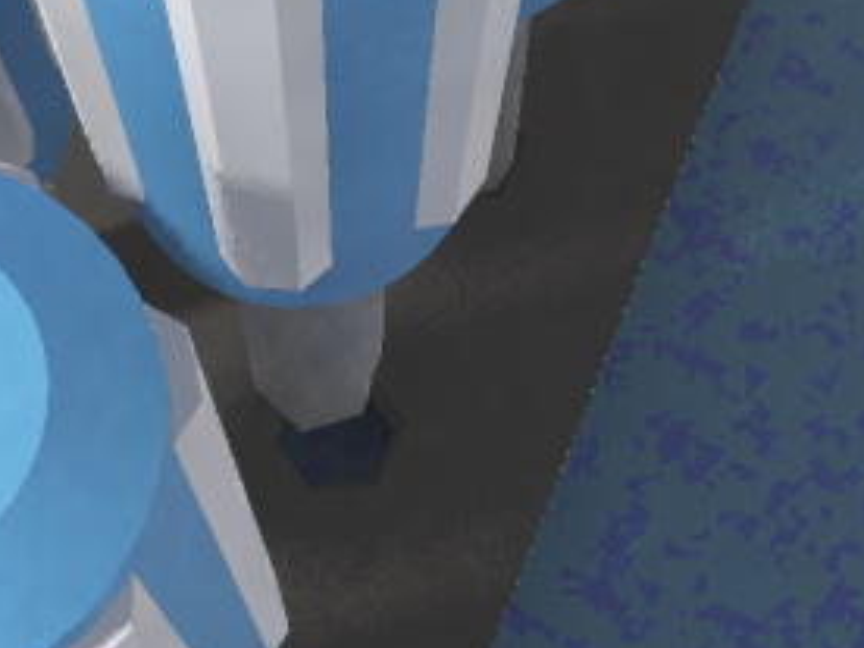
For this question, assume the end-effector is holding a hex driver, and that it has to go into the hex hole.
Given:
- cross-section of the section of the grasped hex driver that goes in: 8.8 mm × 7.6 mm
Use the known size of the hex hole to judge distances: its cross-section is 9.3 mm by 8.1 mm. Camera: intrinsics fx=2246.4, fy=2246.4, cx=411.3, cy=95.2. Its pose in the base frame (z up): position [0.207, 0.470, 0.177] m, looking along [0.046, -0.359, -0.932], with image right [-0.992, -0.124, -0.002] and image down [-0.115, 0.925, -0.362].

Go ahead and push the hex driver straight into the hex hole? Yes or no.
No. Swing the hex driver's top 2 degrees up in the image, pivoting on its tip. Twist it 10 degrees clockwise, as seen from its top. Move the hex driver 0.7 mm right and 0.6 mm down in the image. Then push it straight in.
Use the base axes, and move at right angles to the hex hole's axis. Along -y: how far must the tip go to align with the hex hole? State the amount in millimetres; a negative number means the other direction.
-0.5
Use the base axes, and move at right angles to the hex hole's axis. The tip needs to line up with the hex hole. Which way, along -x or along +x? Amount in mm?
-x, 0.8 mm
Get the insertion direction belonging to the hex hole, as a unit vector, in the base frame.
[0.00, 0.00, -1.00]
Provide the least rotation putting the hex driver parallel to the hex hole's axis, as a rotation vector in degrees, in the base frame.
[2, 2, 0]
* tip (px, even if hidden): (317, 371)
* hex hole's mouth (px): (334, 429)
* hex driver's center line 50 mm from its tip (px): (300, 154)
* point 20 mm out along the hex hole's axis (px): (324, 362)
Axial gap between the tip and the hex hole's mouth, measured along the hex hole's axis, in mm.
Unclear from nearly end-on: probably 9 to 27 mm. A look from the side would help.
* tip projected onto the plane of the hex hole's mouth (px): (325, 421)
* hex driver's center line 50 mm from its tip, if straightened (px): (274, 113)
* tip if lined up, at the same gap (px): (327, 380)
